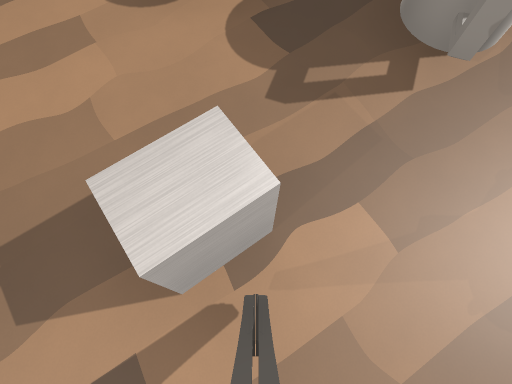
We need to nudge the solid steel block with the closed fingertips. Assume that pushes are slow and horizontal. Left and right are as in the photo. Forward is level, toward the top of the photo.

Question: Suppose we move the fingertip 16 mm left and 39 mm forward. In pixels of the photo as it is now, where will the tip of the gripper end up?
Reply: (220, 212)

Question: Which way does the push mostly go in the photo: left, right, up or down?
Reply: up

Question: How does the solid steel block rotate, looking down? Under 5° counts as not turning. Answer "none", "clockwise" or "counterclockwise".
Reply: counterclockwise

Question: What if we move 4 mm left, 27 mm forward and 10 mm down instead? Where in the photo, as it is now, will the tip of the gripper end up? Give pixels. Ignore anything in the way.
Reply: (246, 243)

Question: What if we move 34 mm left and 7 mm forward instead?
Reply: (175, 283)

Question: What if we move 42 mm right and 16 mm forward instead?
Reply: (352, 261)
